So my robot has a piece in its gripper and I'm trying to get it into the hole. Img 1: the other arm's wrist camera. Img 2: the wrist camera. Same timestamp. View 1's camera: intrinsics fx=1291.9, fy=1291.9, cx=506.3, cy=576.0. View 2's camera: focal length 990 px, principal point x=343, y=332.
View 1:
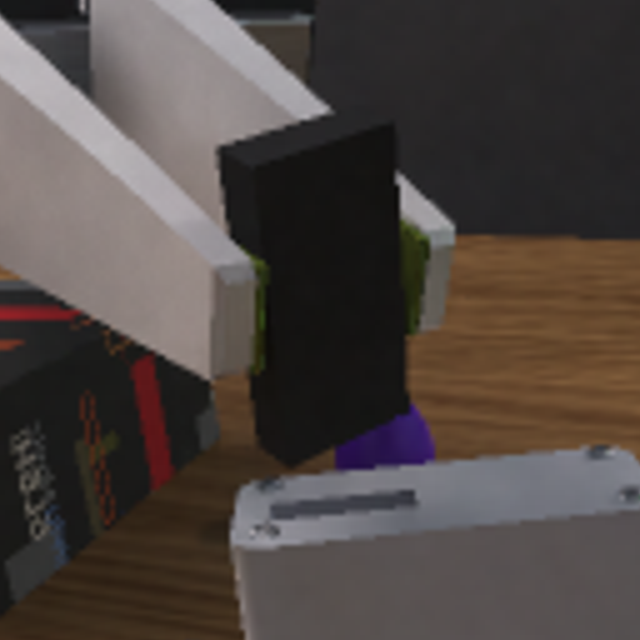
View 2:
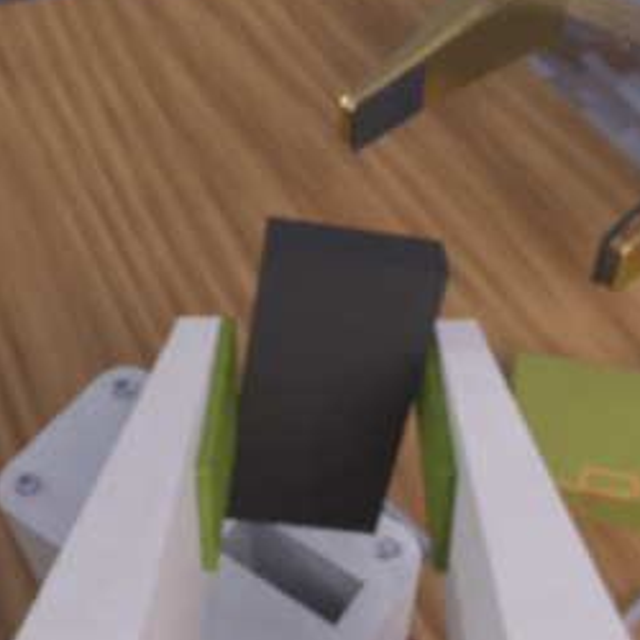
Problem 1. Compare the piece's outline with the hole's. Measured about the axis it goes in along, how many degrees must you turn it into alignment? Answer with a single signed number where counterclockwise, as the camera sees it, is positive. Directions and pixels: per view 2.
-34 degrees
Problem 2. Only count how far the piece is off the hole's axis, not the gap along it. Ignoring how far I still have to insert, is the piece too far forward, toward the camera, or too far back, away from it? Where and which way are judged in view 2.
It's too far back.
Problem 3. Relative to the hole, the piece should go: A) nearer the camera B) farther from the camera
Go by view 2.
A
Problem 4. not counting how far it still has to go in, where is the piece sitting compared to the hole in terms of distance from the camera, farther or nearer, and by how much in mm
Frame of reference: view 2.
farther, 3 mm
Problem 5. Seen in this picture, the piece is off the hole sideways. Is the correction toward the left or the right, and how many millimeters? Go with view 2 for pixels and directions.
Toward the left, 2 mm
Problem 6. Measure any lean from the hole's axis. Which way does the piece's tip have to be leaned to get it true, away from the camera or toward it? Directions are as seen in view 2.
Away
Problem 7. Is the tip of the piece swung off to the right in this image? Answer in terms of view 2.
No.
